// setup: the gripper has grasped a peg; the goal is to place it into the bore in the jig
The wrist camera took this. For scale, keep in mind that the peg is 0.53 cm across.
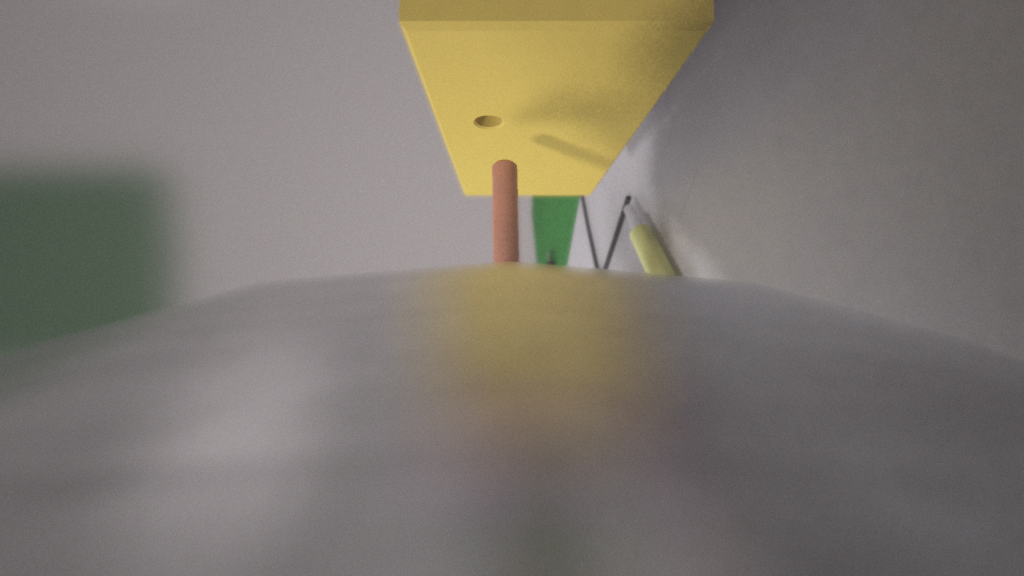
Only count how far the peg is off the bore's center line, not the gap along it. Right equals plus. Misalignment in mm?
3.3 mm
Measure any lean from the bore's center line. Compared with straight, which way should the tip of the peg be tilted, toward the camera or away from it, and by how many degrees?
Toward the camera, 5°
